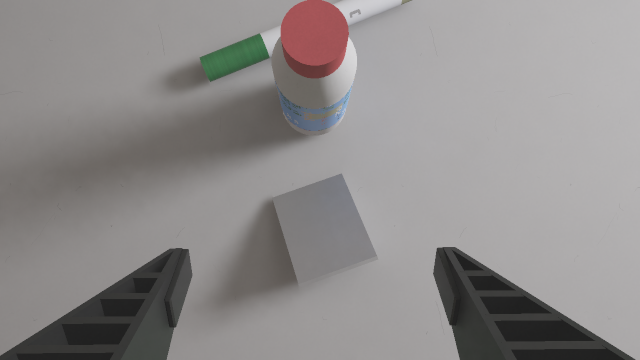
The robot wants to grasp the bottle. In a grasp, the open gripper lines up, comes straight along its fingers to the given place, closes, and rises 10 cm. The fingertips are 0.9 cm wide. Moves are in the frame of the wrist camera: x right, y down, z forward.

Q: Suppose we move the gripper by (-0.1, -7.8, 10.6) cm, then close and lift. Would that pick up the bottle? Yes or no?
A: Yes
